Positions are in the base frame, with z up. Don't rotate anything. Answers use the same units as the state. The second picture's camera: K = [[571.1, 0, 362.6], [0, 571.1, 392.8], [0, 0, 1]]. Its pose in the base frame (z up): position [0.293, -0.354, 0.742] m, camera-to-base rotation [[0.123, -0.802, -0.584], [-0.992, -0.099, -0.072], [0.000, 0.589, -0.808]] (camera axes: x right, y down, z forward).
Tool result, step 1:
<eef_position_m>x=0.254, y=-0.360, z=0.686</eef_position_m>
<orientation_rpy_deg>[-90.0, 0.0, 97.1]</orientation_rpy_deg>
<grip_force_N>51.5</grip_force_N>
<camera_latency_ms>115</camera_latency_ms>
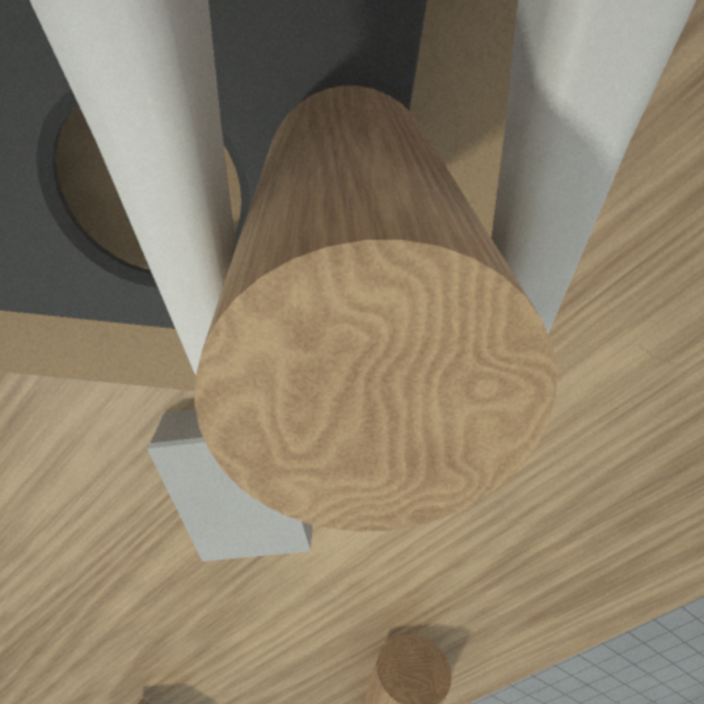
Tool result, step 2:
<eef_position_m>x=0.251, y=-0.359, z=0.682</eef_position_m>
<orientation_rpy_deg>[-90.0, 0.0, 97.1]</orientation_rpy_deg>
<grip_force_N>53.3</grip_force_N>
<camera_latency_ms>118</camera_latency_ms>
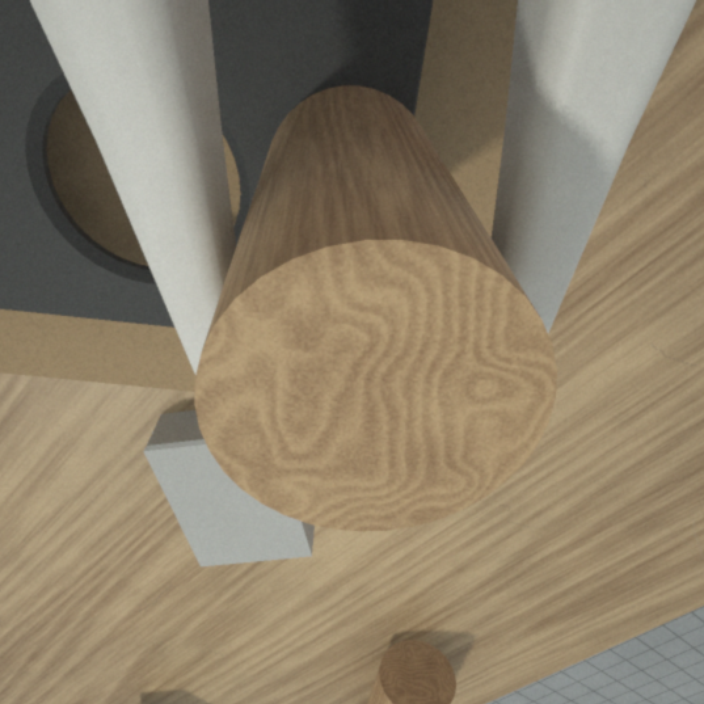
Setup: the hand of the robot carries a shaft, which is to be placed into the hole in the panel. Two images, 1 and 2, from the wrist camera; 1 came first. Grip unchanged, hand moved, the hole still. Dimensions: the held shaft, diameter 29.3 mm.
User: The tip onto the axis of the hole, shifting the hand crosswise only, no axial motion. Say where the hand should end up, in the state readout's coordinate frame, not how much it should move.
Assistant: x=0.245, y=-0.322, z=0.682
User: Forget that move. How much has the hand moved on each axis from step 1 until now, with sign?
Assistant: x=-0.003, y=0.001, z=-0.004
